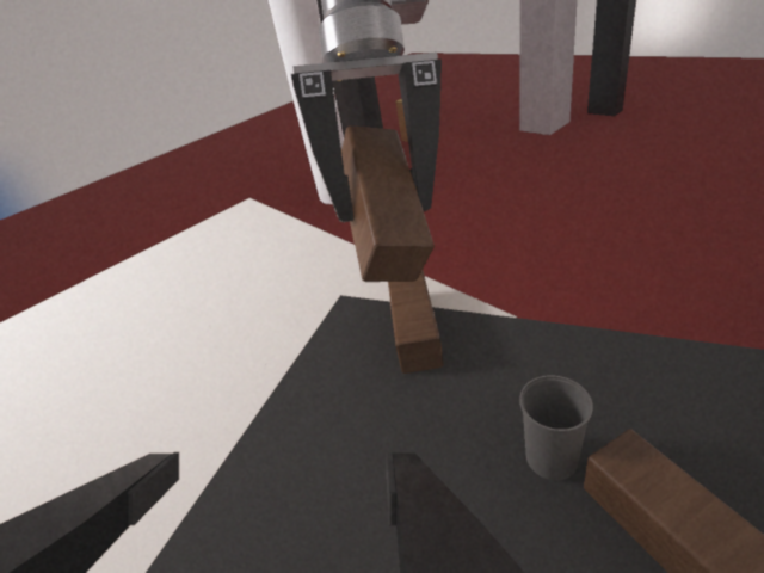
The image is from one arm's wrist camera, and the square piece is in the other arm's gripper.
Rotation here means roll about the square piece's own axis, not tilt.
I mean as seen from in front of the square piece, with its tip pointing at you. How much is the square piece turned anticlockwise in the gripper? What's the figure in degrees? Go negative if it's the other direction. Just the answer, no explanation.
-14
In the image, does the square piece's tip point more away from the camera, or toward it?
toward
